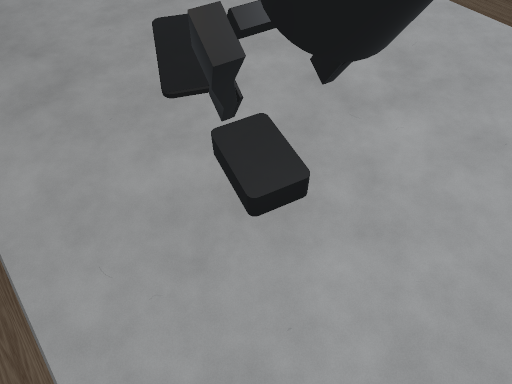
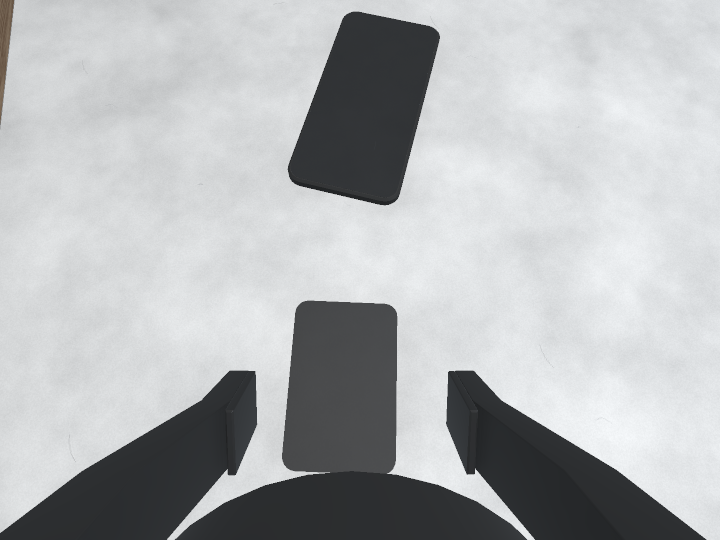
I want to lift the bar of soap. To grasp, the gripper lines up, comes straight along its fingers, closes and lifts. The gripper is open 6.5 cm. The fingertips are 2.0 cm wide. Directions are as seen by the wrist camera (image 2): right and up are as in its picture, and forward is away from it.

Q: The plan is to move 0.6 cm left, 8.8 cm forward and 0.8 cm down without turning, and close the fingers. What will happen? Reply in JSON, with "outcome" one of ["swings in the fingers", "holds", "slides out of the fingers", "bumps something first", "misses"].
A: {"outcome": "holds"}

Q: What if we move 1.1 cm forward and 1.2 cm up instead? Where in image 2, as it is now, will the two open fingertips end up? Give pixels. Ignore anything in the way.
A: (263, 356) and (441, 357)

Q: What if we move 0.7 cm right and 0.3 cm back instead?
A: (276, 400) and (469, 400)

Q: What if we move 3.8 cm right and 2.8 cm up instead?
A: (367, 316) and (556, 316)

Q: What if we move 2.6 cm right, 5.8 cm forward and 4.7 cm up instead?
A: (339, 262) and (477, 263)

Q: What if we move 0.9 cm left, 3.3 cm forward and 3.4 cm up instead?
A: (253, 293) and (409, 294)

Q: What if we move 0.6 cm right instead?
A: (275, 397) and (465, 397)

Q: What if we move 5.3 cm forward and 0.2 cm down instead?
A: (283, 370) and (424, 370)

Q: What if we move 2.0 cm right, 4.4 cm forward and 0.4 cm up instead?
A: (326, 361) and (473, 361)
